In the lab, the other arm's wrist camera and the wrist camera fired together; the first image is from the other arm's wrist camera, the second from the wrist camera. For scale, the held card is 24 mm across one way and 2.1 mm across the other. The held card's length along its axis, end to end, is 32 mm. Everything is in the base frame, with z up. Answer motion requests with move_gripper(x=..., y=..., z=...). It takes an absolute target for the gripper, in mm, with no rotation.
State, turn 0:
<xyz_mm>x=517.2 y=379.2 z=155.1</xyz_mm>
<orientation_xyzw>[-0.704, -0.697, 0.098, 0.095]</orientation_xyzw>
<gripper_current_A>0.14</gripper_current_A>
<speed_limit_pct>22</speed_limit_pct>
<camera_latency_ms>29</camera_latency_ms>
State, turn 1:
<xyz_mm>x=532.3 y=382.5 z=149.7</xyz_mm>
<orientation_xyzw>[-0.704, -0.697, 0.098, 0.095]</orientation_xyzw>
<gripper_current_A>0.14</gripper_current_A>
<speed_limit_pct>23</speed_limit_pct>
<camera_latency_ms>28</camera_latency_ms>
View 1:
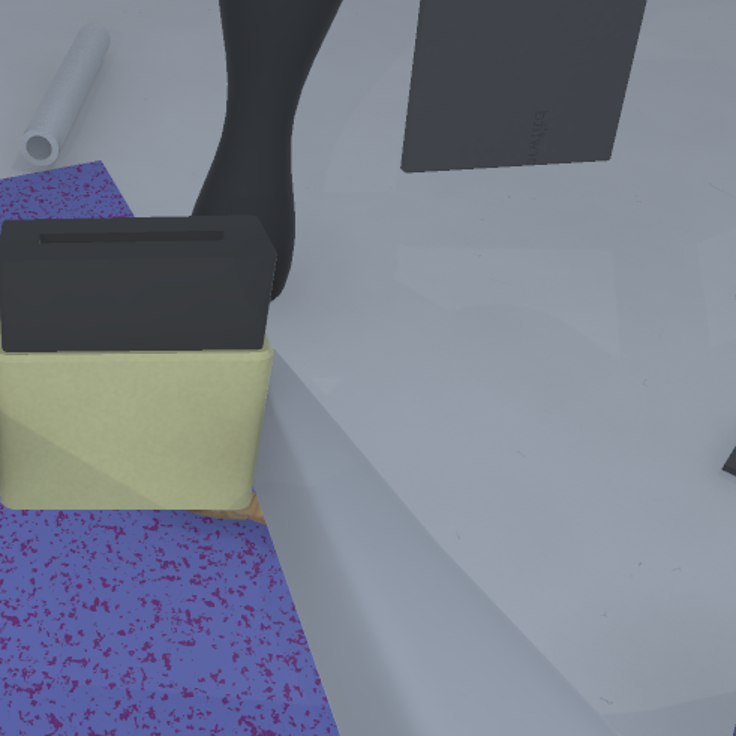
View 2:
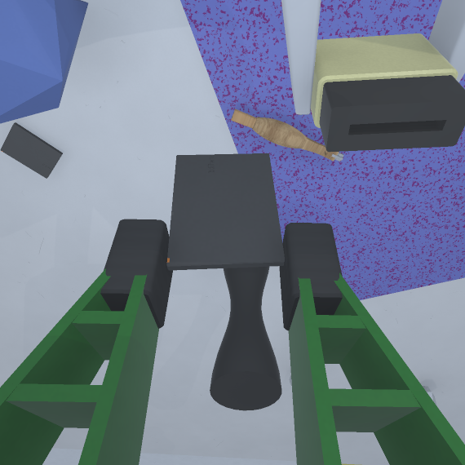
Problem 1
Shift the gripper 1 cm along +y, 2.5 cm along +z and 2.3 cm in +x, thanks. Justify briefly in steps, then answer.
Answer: Now at x=532.3 y=382.5 z=149.7
Move by x=23.0 y=10.0 z=25.0
x: 532.3 + 23.0 = 555.3
y: 382.5 + 10.0 = 392.5
z: 149.7 + 25.0 = 174.7
So: move_gripper(x=555.3, y=392.5, z=174.7)
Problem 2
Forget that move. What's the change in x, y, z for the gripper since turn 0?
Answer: x=15.1 y=3.3 z=-5.4
